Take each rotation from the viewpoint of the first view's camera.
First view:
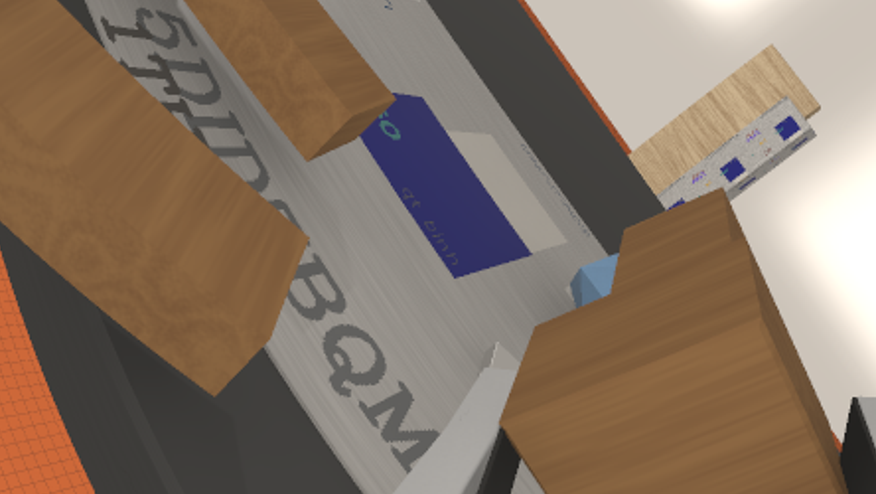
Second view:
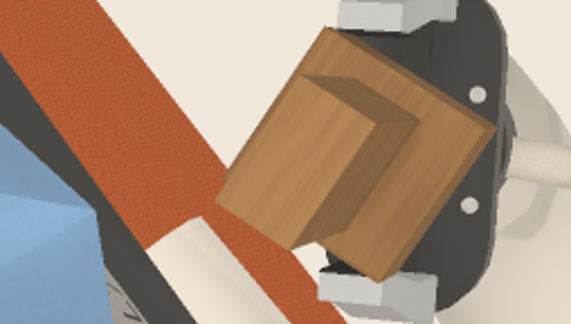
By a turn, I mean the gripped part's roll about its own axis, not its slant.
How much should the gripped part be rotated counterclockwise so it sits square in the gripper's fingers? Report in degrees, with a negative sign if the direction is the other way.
-30

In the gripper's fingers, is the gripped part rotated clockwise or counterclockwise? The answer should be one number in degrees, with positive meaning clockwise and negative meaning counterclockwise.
-30
